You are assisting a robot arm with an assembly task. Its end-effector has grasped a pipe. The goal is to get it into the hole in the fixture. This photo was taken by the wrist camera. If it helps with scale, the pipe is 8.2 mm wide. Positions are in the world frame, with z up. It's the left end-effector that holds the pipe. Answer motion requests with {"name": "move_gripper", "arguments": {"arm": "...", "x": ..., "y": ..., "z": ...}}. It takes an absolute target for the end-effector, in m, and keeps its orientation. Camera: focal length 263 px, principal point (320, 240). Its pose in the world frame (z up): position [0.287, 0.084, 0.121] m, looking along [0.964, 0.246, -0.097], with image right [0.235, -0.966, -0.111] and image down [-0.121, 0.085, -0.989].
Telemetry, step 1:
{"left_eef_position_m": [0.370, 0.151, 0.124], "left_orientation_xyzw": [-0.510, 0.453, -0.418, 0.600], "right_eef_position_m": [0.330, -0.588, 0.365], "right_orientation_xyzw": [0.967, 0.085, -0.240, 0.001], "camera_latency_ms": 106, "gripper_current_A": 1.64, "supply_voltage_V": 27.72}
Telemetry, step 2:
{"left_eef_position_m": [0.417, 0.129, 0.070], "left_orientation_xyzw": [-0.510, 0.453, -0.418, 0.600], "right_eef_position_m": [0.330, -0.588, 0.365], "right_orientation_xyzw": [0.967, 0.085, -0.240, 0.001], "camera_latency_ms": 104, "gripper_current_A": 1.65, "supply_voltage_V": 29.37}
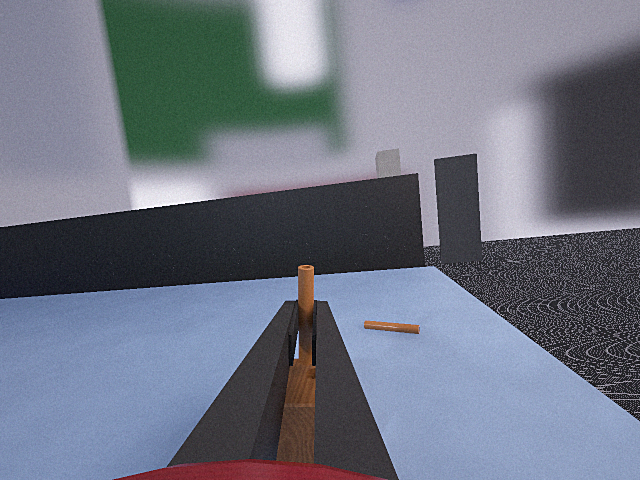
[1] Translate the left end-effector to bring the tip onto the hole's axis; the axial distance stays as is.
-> {"name": "move_gripper", "arguments": {"arm": "left", "x": 0.416, "y": 0.125, "z": 0.070}}
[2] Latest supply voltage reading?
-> 29.37 V
